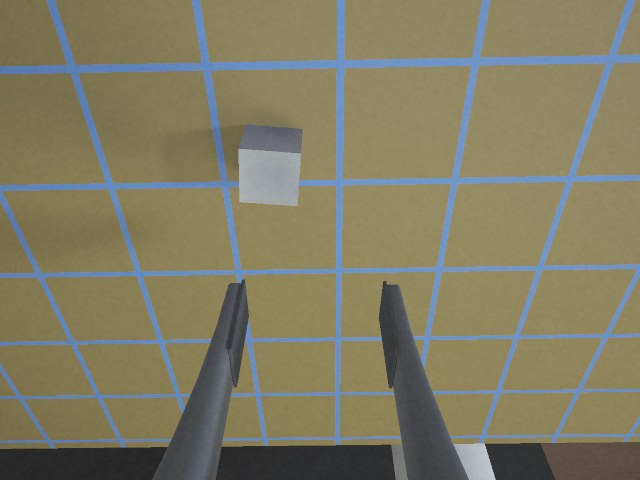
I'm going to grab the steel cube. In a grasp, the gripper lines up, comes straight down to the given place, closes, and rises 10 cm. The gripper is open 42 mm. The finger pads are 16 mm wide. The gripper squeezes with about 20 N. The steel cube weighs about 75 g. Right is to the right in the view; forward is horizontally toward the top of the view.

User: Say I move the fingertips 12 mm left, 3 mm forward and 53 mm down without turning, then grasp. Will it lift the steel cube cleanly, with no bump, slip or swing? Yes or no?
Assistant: No
